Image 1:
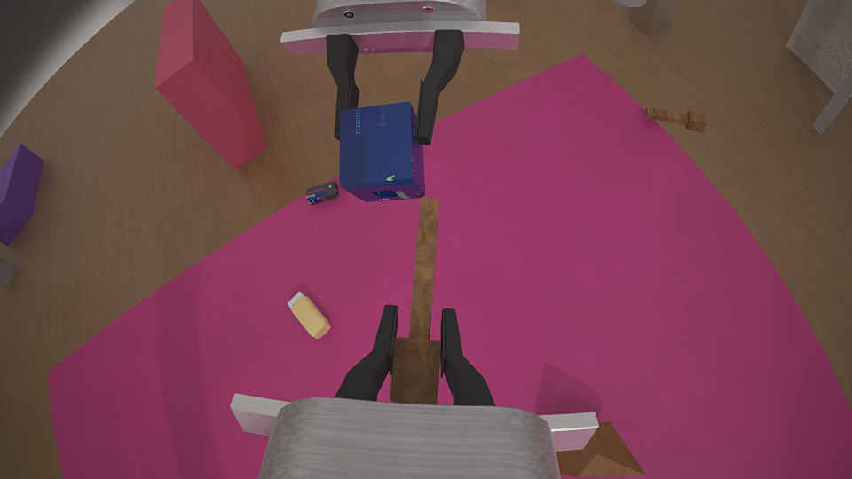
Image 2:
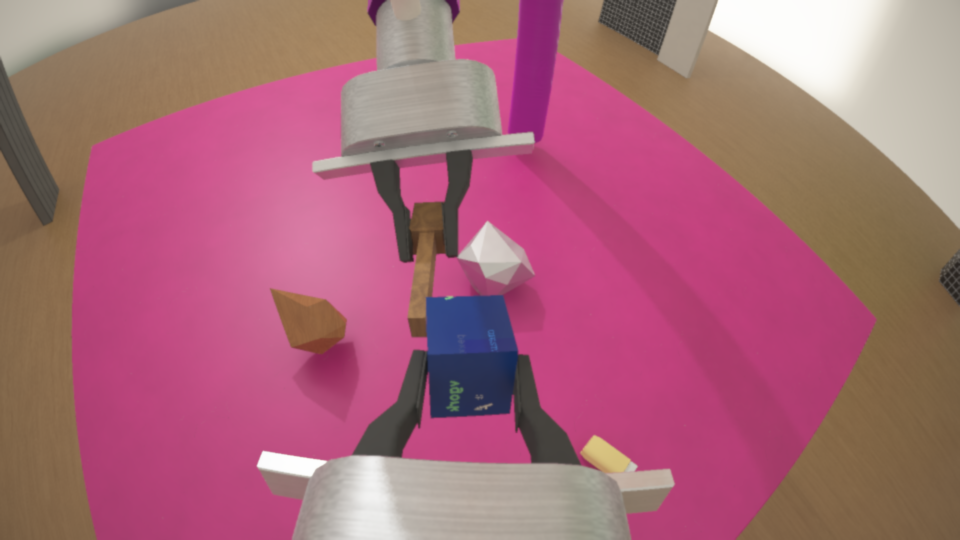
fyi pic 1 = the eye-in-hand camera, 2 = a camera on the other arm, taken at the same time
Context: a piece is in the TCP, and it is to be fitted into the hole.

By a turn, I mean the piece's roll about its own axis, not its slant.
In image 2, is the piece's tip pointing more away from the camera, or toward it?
Toward
